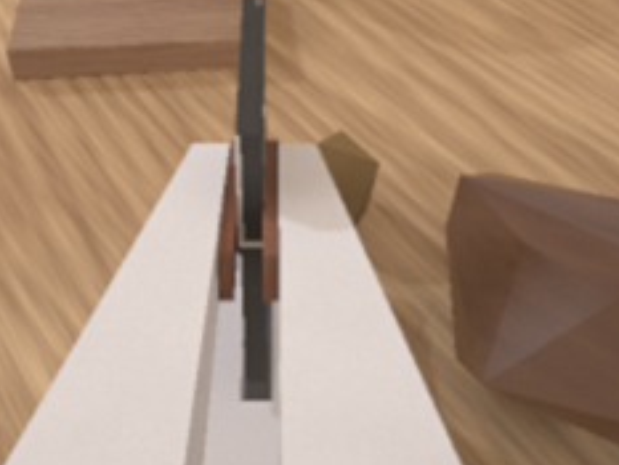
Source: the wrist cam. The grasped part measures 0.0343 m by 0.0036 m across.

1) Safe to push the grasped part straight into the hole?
Yes. It's lined up and straight, so slide it straight in.
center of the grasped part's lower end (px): [257, 304]
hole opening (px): [257, 317]
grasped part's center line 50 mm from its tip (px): [252, 100]
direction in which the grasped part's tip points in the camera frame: [0.00, 0.74, 0.68]
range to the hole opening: 16.3 cm
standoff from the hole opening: 4 mm
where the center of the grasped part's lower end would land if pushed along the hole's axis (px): [257, 317]
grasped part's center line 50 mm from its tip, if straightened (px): [252, 100]
